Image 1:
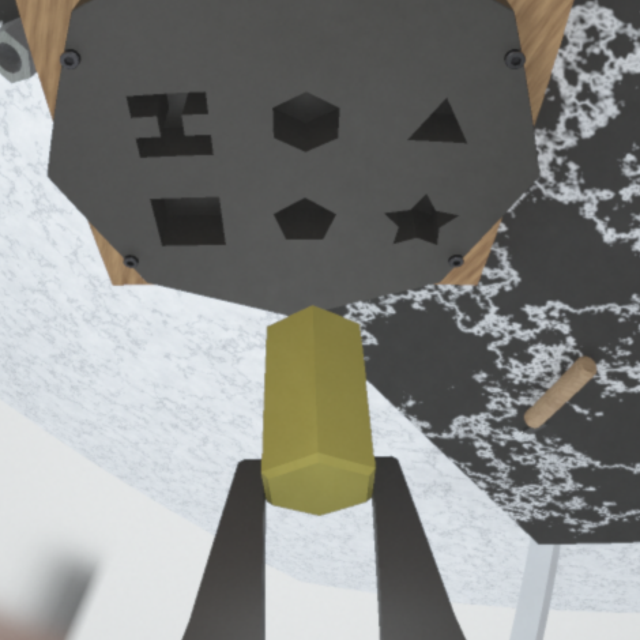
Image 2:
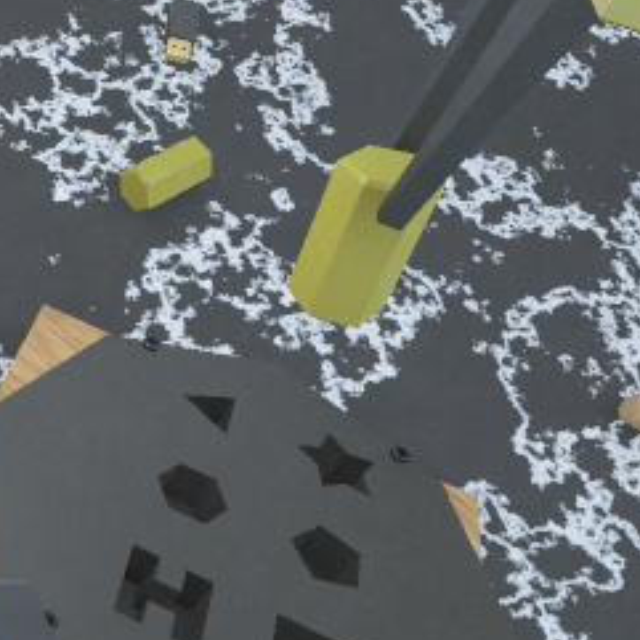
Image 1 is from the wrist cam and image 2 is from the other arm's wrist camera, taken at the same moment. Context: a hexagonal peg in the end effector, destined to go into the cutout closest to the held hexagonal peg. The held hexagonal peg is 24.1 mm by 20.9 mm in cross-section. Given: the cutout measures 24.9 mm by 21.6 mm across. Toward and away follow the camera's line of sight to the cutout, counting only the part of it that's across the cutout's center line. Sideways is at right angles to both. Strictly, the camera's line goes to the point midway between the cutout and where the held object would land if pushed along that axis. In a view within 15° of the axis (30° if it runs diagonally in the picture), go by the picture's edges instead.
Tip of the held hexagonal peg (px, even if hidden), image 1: x=313, y=339
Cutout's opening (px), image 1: x=306, y=123
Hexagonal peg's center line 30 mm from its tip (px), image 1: x=317, y=448
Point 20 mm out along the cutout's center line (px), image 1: x=306, y=161
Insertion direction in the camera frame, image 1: [-0.03, -0.83, 0.55]
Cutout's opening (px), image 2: x=192, y=492
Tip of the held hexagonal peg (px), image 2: x=332, y=302
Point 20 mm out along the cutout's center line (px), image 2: x=220, y=455
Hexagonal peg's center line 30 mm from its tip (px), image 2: x=377, y=203
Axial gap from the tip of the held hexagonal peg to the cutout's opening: 84.4 mm
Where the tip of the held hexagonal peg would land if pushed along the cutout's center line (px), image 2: x=193, y=489
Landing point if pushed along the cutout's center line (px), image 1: x=310, y=122
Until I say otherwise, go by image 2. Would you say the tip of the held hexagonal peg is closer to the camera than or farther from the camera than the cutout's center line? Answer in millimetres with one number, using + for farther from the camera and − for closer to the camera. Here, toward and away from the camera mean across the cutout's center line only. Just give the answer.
1.4
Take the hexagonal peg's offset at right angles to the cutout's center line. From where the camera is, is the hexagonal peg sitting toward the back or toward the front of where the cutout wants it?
back
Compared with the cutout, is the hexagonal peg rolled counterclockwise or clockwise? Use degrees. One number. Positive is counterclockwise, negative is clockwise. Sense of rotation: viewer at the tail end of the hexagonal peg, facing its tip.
2
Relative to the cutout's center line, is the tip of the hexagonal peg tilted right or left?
Right
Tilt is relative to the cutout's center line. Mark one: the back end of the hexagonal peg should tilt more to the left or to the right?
right
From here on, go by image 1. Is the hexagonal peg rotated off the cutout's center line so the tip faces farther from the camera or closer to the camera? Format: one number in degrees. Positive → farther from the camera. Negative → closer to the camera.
10
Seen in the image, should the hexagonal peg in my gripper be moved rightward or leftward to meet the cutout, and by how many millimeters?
Leftward, 1.5 mm
